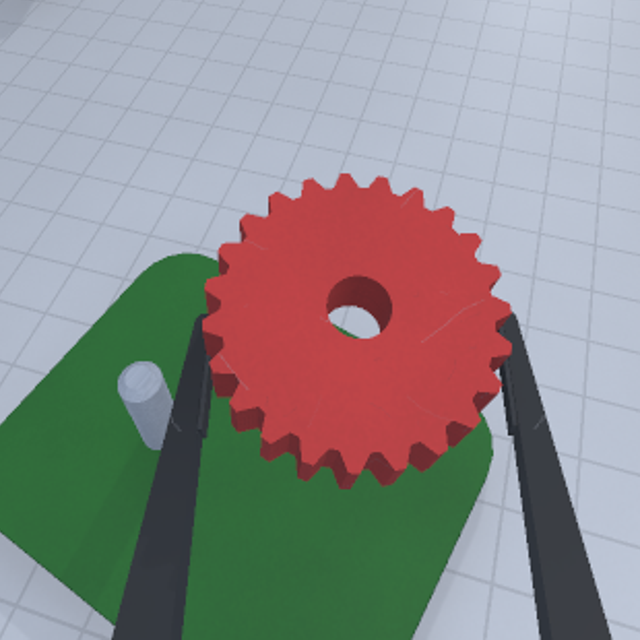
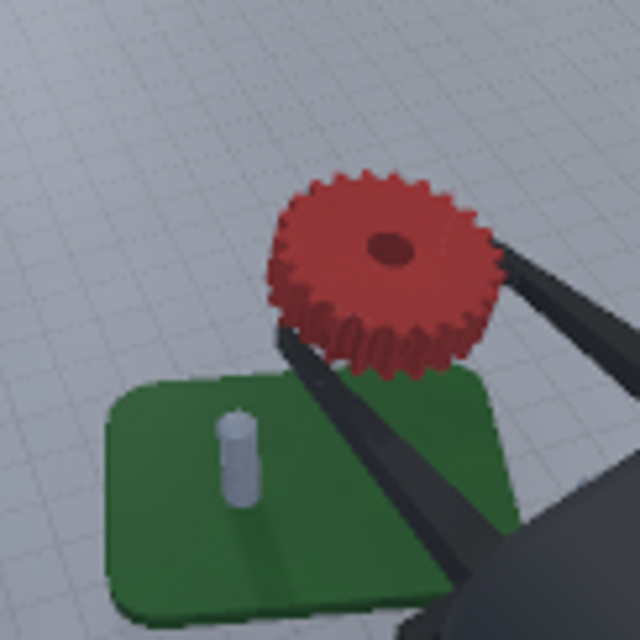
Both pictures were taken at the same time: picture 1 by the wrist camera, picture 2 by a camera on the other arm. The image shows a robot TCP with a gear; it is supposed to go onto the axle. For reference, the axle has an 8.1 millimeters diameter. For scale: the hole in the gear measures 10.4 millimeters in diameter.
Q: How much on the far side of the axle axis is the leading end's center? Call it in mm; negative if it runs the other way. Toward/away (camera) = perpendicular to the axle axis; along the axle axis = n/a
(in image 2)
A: 24.1
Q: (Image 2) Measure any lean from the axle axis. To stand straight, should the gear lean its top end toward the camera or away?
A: away
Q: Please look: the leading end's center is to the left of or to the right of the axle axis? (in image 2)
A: right
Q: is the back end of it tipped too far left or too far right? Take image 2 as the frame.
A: right
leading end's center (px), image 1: [350, 334]
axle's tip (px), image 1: [137, 377]
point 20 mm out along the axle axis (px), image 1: [111, 320]
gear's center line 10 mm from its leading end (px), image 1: [357, 313]
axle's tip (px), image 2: [236, 419]
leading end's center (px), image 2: [377, 294]
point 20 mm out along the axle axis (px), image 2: [231, 348]
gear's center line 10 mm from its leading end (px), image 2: [387, 260]
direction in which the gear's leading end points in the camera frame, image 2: [-0.13, 0.58, 0.80]
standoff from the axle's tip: 11.9 mm
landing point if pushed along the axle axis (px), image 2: [375, 336]
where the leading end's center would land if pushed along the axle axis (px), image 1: [351, 367]
